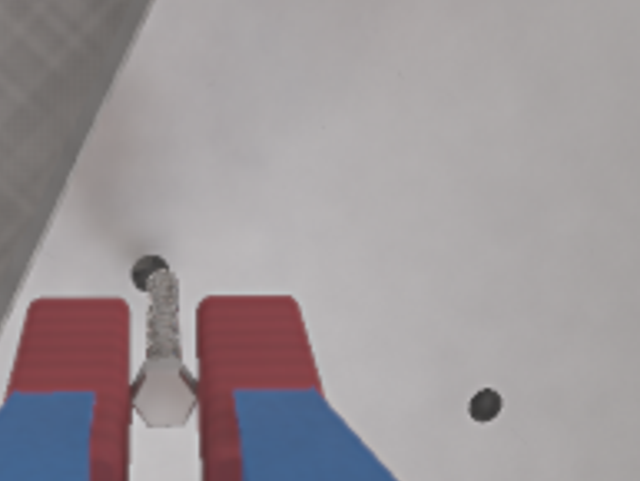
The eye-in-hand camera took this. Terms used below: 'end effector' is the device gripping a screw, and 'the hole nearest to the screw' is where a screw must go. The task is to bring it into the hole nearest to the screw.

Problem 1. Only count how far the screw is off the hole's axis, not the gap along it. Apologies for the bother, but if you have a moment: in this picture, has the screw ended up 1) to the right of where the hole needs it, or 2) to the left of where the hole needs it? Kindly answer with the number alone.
1
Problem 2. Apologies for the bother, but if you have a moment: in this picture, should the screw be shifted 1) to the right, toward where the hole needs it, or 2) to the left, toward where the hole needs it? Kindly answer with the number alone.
2
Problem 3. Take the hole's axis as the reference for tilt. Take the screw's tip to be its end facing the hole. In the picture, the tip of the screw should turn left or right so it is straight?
left
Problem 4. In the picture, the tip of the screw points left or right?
right
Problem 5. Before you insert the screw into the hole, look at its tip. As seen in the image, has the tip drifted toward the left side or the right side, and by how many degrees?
The right side, 12 degrees
